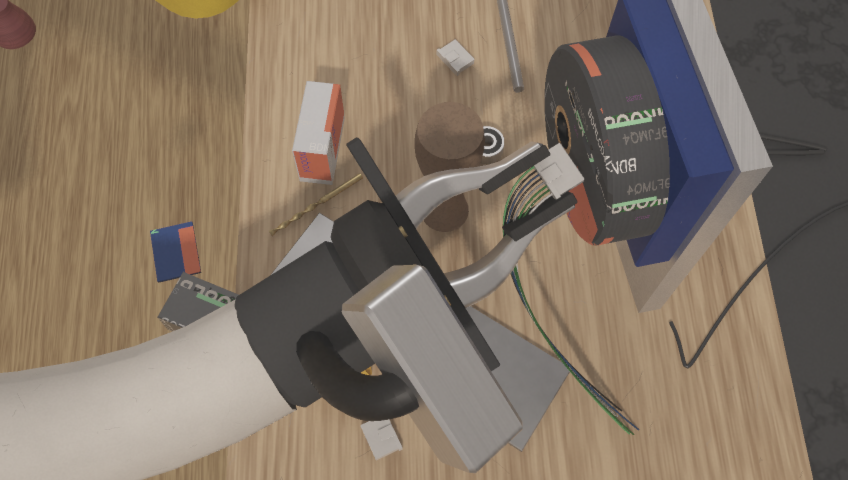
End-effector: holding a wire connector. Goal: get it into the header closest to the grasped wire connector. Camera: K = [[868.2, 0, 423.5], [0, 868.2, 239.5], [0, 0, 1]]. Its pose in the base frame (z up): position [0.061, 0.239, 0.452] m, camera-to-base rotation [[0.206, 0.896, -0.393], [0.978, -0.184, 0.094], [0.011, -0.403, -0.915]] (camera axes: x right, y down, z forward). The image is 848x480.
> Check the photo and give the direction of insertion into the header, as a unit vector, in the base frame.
[0.00, 1.00, 0.00]

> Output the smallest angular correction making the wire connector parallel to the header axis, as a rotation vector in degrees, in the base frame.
[-12, 0, -18]

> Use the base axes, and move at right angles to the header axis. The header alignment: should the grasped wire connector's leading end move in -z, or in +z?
+z
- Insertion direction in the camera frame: [0.98, -0.18, 0.09]

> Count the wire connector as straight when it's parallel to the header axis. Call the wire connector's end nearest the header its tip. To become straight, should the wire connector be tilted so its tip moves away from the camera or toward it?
It should be tilted so its tip moves away from the camera.

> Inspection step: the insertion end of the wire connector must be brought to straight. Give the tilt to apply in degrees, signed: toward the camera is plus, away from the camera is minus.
-2.6°

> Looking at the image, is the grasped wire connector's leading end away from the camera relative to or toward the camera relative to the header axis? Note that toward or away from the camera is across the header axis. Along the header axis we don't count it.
Away
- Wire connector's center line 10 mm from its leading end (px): (552, 174)

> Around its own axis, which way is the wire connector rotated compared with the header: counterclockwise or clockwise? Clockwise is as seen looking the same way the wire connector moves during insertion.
Clockwise

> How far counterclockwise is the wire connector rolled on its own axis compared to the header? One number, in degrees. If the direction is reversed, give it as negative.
-12.0
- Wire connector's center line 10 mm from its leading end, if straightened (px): (549, 166)

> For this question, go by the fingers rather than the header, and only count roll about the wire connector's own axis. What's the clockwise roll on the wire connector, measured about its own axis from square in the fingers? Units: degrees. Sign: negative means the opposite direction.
-22.4
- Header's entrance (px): (589, 154)

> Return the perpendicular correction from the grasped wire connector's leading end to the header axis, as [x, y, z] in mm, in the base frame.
[0.8, 0.0, 6.0]
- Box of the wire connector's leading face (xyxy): [559, 142, 584, 181]

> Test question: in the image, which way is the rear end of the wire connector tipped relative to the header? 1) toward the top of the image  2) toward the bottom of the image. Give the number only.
2

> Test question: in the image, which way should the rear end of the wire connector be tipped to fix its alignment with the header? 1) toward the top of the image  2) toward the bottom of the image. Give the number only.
1
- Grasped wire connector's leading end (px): (571, 162)
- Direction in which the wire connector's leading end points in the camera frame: [0.85, -0.53, 0.02]
